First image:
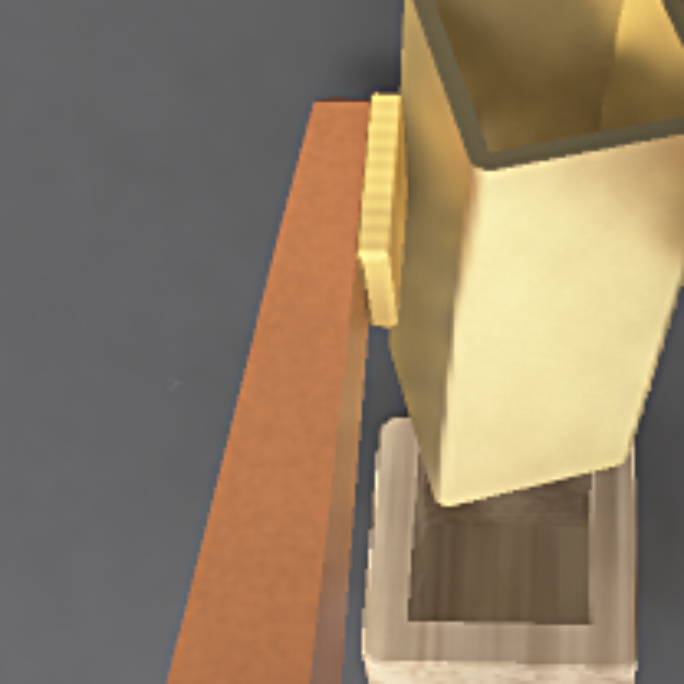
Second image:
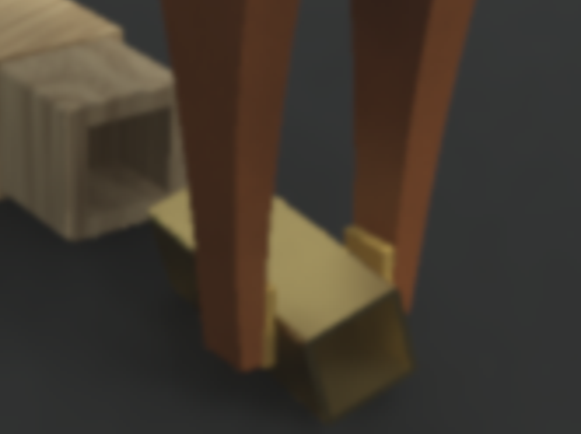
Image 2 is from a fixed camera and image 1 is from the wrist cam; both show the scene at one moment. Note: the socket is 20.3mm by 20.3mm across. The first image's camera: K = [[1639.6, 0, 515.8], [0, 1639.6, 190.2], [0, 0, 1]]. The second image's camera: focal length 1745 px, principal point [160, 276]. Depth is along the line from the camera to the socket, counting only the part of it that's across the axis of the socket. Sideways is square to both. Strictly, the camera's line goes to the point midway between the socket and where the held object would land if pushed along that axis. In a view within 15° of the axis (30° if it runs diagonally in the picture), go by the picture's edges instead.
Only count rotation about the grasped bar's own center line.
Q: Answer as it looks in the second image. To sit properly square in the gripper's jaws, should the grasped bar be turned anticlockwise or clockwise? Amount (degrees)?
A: Clockwise, 18°

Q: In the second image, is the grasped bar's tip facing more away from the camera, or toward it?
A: Away

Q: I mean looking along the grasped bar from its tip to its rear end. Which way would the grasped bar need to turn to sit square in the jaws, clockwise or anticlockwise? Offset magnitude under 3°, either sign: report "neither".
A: Anticlockwise

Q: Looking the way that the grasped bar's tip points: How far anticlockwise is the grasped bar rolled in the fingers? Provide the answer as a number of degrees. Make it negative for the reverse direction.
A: +18

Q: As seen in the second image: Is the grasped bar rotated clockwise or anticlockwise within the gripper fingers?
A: Anticlockwise
